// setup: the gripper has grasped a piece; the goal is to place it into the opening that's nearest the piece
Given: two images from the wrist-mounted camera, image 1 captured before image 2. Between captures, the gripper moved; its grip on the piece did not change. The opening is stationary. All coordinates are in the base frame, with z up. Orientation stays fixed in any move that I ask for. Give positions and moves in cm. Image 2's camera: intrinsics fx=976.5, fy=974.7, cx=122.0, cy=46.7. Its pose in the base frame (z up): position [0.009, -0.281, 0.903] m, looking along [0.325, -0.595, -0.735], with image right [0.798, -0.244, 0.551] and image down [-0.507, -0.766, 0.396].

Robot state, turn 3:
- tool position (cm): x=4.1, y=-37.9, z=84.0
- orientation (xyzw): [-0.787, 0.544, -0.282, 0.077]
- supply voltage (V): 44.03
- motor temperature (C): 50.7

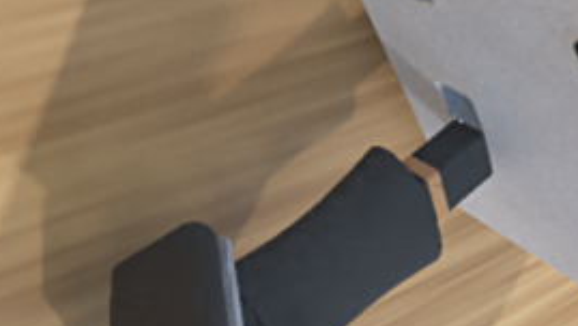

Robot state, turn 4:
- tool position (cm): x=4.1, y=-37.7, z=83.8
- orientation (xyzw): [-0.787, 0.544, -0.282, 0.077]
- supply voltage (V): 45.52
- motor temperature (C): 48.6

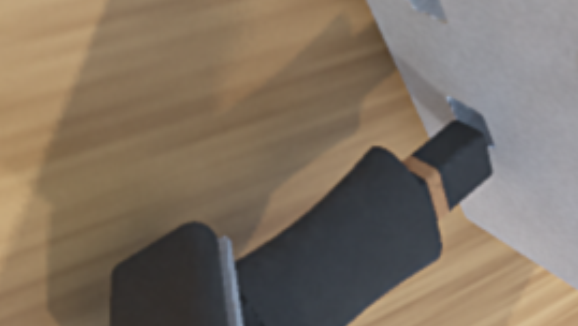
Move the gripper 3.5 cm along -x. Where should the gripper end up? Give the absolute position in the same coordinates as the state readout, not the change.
x=0.6, y=-37.7, z=83.8
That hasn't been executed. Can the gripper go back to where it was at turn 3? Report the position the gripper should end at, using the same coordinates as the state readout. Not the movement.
x=4.1, y=-37.9, z=84.0
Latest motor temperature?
48.6 C
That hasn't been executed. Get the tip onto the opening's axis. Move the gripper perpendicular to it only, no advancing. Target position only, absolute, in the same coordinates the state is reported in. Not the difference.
x=4.0, y=-37.3, z=83.8
